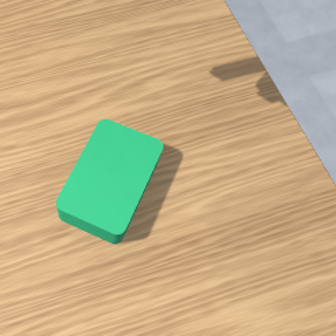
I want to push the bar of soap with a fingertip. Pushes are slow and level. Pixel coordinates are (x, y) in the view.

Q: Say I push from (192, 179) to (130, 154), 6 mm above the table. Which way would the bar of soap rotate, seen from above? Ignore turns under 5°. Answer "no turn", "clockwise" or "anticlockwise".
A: anticlockwise
